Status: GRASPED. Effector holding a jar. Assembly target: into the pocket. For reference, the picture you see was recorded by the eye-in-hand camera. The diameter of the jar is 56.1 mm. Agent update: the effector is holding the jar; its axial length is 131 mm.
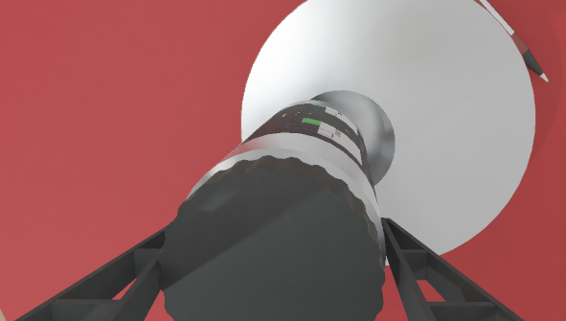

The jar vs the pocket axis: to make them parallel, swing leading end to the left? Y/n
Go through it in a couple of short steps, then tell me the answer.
Leading end at (311, 152)
50 mm back along its center line: (302, 179)
If it were straight, that would be at (312, 178)
The difference has a component of 10.1 px to the left
At about 2.42 px/mm, that's 10.1 / 2.42 = 4.2 mm
Its rear end leans asin(4.2 / 50) = 5° that way, so its leading end points to the right
Answer: yes
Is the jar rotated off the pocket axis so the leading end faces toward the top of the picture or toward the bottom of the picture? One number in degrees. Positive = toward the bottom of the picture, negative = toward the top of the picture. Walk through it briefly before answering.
Leading end at (311, 152)
50 mm back along its center line: (302, 179)
If it were straight, that would be at (312, 178)
The difference has a component of 1.8 px toward the bottom of the picture
At about 2.36 px/mm, that's 1.8 / 2.36 = 0.8 mm
Its rear end leans asin(0.8 / 50) = 1° that way, so its leading end points toward the top of the picture
Answer: -1
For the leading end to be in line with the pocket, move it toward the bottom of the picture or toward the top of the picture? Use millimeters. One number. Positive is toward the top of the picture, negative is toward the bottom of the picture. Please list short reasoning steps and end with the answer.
Leading end at (311, 152), pocket at (340, 144)
Gap along the axis ≈ 8.4 mm
Pushed straight in, it lands at (311, 149)
Its miss has a component of 4.7 px toward the bottom of the picture
Scale that way ≈ 1.81 px/mm
Offset = 4.7 / 1.81 = 2.6 mm
Answer: 2.6
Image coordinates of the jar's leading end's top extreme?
(312, 103)
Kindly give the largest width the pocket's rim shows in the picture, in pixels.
110 px
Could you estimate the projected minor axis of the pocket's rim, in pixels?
107 px
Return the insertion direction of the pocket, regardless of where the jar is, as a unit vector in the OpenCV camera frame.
[0.02, -0.12, 0.99]
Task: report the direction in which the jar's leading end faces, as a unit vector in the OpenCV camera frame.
[0.10, -0.13, 0.99]
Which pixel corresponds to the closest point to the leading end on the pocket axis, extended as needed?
(341, 148)
